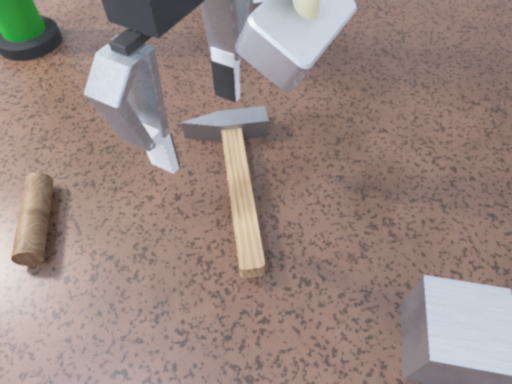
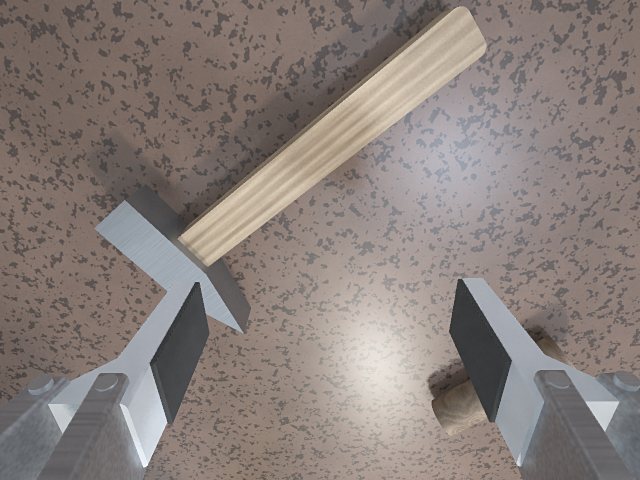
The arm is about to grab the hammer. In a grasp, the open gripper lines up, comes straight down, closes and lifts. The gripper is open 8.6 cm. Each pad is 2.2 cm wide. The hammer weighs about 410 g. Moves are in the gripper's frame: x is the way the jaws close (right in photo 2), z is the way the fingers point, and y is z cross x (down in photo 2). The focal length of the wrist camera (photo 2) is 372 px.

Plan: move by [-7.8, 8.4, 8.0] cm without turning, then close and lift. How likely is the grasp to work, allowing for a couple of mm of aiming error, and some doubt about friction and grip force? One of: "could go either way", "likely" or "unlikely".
unlikely

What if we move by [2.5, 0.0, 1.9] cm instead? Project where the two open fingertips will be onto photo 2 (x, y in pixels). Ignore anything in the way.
[281, 277] and [501, 275]

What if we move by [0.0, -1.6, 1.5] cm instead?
[210, 248] and [445, 245]

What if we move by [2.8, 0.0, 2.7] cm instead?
[290, 267] and [500, 264]

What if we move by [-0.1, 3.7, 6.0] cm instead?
[246, 294] and [406, 293]

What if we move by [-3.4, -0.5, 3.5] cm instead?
[148, 250] and [348, 247]

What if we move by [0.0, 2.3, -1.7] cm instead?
[200, 395] and [459, 394]

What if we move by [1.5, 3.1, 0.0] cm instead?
[256, 374] and [480, 372]

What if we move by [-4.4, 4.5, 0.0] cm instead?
[114, 399] and [326, 398]
